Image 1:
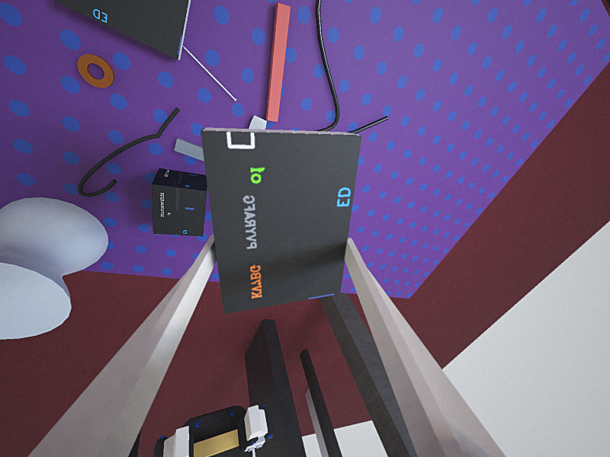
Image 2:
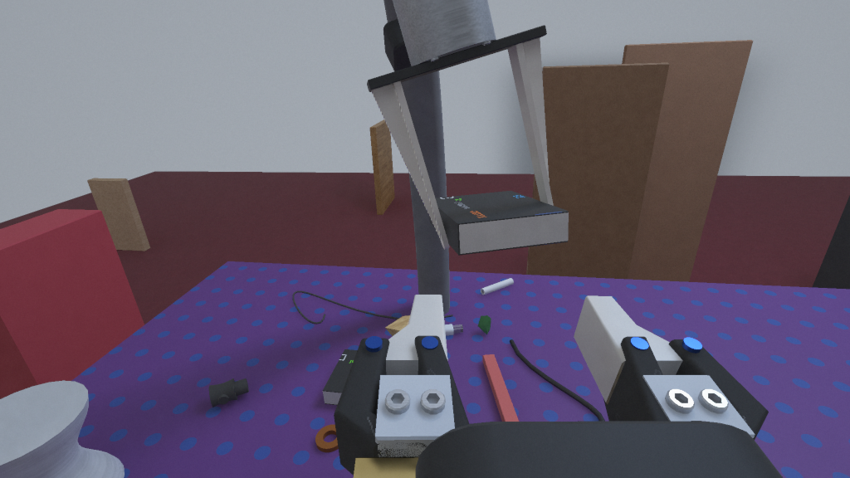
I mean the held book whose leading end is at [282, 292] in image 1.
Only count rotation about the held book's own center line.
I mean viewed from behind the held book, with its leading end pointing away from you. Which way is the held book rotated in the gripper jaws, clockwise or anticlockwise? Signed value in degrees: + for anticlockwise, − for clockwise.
13
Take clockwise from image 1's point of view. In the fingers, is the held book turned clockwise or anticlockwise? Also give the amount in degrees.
Anticlockwise, 13°
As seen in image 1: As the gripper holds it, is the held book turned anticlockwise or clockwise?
Anticlockwise
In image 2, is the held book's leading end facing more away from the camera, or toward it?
Toward
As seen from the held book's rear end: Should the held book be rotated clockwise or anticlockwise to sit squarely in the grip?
Clockwise
